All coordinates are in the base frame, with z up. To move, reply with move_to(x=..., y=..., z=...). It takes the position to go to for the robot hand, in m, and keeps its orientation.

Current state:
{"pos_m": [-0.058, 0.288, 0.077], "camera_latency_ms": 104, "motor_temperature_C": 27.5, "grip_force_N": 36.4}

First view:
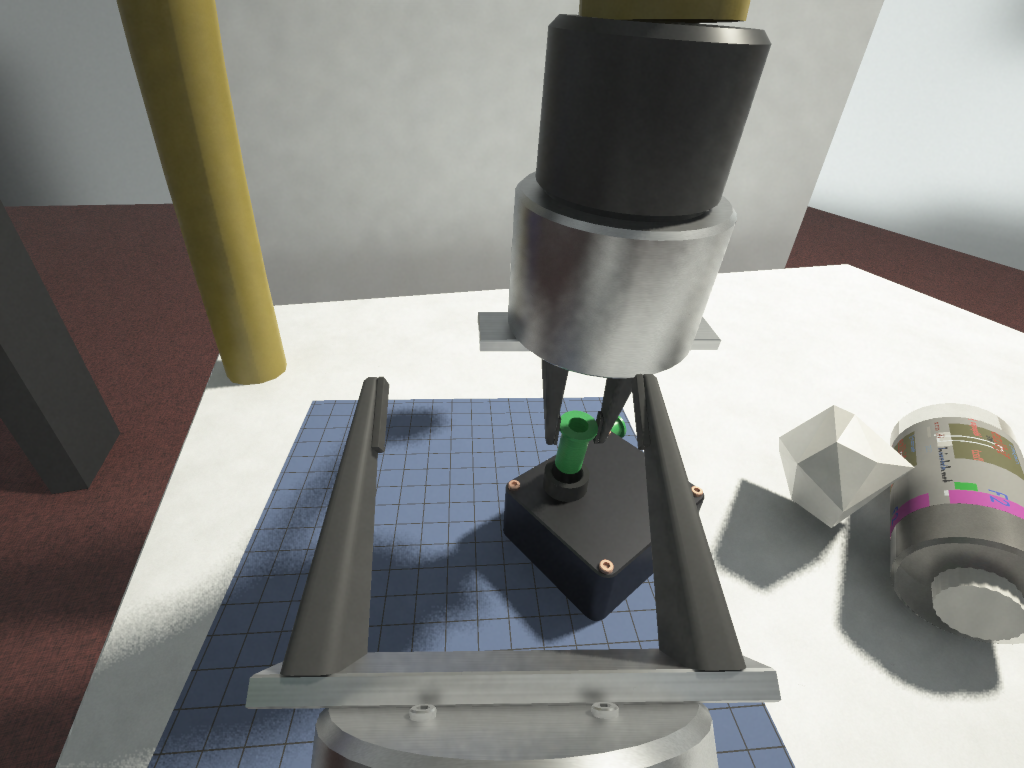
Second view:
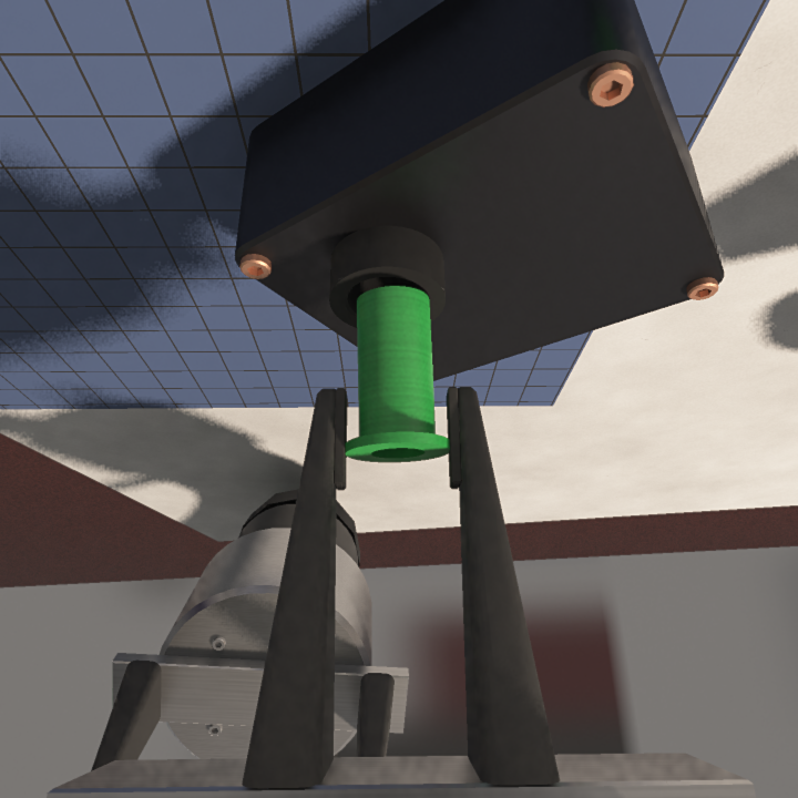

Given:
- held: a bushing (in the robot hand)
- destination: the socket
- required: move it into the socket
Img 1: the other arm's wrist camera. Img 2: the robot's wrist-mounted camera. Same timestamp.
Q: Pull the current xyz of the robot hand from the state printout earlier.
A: [-0.058, 0.288, 0.077]

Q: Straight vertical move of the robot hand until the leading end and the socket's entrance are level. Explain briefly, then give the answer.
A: Now at [-0.058, 0.288, 0.077]
Move by [0.000, 0.000, -0.003]
x: -0.058 + 0.000 = -0.058
y: 0.288 + 0.000 = 0.288
z: 0.077 - 0.003 = 0.074
Answer: move_to(x=-0.058, y=0.288, z=0.074)

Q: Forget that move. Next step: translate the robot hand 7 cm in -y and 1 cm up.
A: move_to(x=-0.058, y=0.218, z=0.087)
